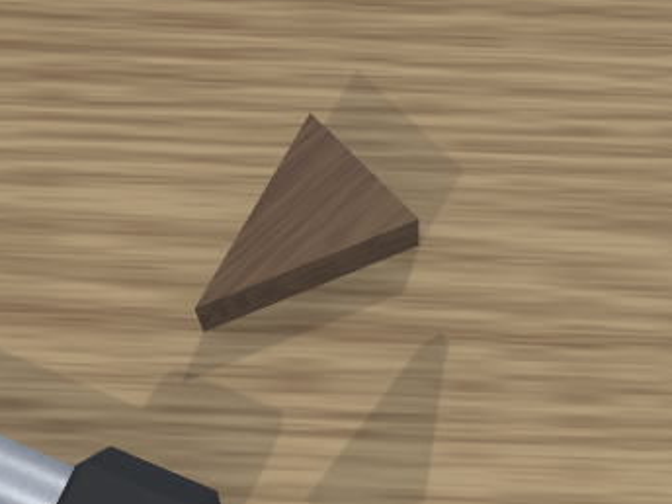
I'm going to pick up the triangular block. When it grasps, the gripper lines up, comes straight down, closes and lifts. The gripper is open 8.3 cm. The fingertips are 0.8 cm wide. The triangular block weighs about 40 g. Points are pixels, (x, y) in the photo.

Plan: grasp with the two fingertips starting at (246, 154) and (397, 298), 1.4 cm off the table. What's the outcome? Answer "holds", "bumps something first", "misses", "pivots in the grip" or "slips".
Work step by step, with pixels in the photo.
Way in: clear.
The fingers overlap it by 1.2 cm from their tips.
Width at the pads: 4.4 cm
Once gripped, the pads press on it about 20° from head-on.
Weight: about 40 g
Center of mass: (311, 225), 0.2 cm horizontally from the middle of where it's gripped
The pads can hold that.
Answer: holds
